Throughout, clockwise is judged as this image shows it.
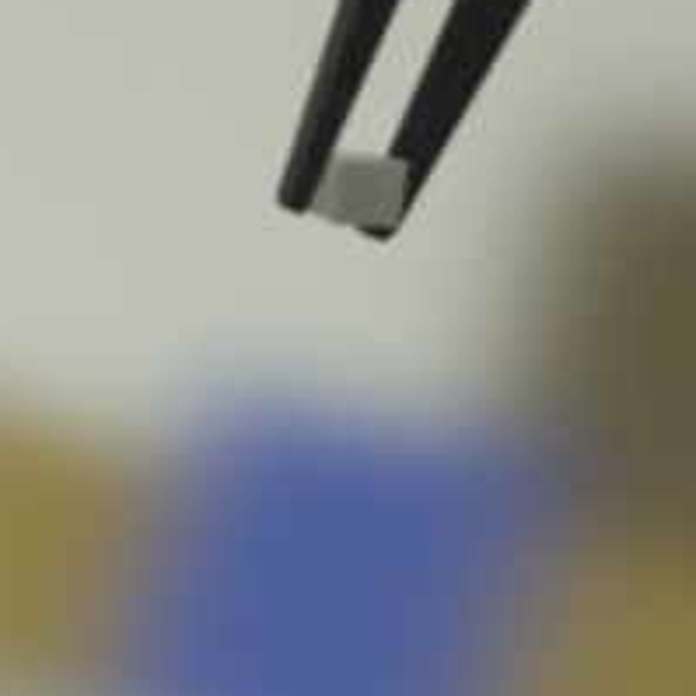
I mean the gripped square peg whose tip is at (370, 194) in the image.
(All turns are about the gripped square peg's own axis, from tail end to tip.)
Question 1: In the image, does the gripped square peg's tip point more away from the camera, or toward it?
Toward
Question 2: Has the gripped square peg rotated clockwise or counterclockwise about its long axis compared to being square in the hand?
Counterclockwise
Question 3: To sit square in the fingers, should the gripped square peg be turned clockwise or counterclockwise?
Clockwise
